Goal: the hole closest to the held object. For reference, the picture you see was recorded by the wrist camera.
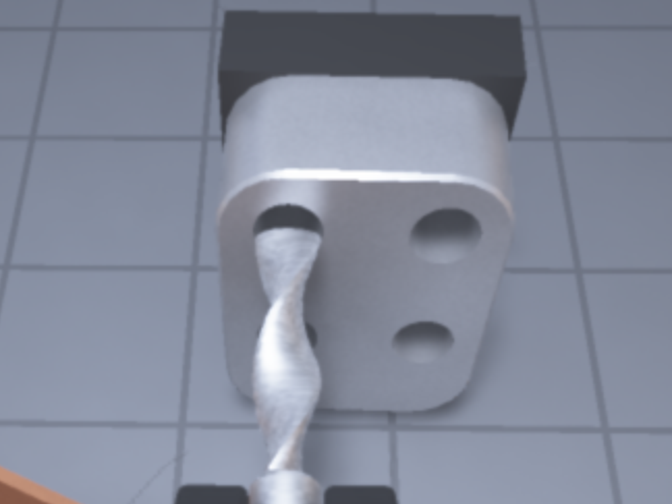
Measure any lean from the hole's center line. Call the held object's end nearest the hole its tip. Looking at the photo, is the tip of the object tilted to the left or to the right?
To the left.

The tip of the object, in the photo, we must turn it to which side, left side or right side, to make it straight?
right

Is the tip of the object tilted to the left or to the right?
The tip is tilted to the left.

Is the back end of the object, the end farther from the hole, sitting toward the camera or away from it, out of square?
Away from it

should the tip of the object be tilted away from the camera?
yes

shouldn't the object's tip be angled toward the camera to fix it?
no
